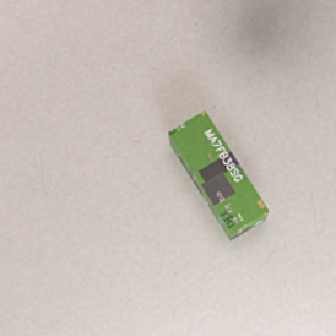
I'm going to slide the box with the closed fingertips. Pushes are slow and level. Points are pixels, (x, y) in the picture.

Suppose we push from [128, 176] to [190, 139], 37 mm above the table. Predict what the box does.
It slides, and turns clockwise by about 30° (seen from above).
